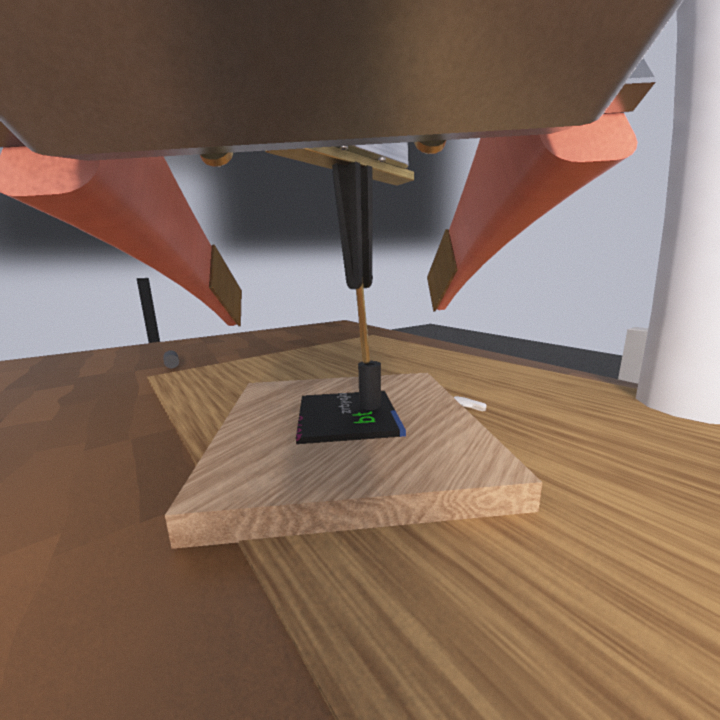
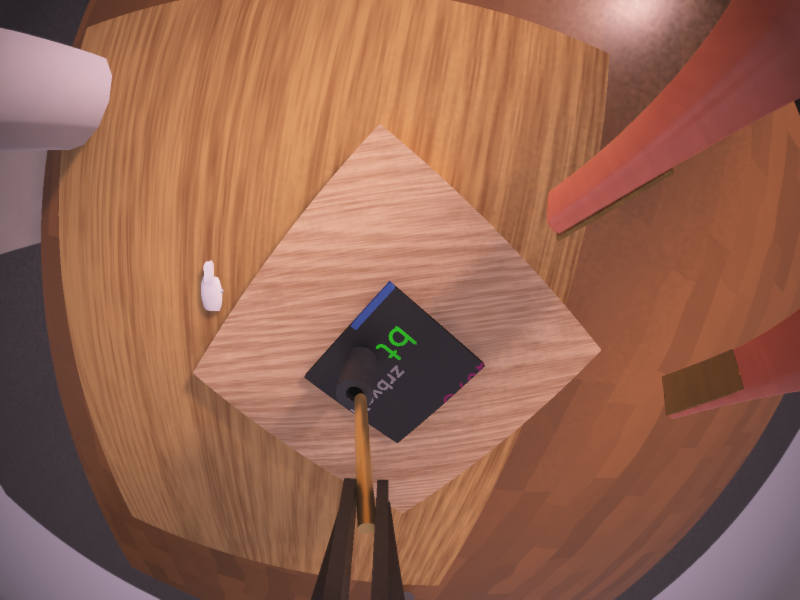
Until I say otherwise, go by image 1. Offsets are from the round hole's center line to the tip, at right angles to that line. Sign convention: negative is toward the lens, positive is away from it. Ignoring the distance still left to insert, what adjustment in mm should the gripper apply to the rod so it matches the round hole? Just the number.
2
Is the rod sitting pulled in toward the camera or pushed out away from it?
Pulled in toward the camera, 2 mm.
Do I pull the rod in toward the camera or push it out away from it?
Push it out away from the camera, 2 mm.
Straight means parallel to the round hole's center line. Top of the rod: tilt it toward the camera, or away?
Away
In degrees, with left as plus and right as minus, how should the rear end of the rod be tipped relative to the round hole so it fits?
-4°
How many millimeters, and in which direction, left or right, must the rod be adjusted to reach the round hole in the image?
2 mm, right
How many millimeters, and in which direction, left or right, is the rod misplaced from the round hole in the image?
2 mm, left
